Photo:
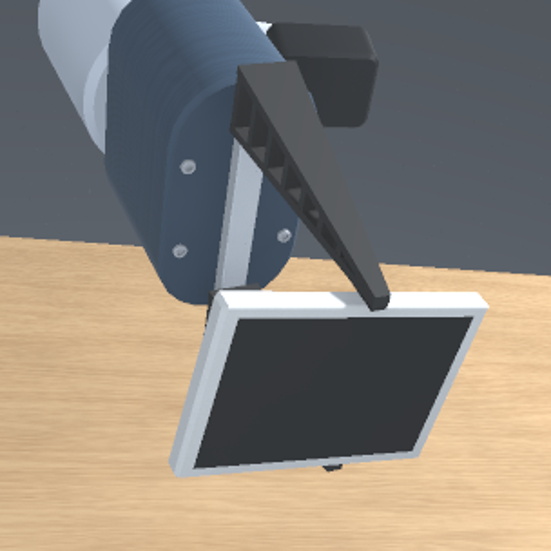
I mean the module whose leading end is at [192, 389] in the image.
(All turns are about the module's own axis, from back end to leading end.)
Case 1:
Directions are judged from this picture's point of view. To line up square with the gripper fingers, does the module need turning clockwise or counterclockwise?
clockwise
